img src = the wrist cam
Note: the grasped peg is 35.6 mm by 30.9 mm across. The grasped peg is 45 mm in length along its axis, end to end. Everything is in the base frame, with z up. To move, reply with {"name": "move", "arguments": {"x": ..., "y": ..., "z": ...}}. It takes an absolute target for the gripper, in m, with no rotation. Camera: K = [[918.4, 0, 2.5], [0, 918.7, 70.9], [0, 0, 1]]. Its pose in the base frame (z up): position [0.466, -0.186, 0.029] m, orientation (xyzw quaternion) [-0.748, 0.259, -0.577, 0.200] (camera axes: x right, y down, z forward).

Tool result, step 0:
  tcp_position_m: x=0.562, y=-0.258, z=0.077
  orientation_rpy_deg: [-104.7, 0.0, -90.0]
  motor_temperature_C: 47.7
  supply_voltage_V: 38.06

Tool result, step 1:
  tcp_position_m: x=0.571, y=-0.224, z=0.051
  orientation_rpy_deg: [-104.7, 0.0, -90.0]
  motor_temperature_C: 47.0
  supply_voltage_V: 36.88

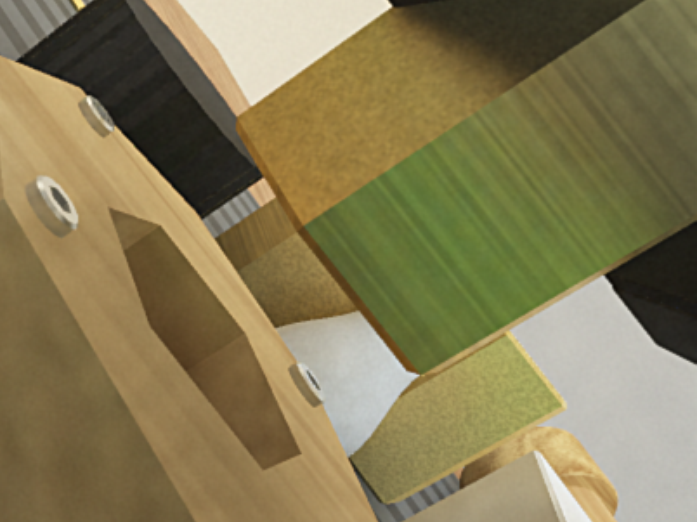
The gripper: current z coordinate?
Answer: 0.051 m
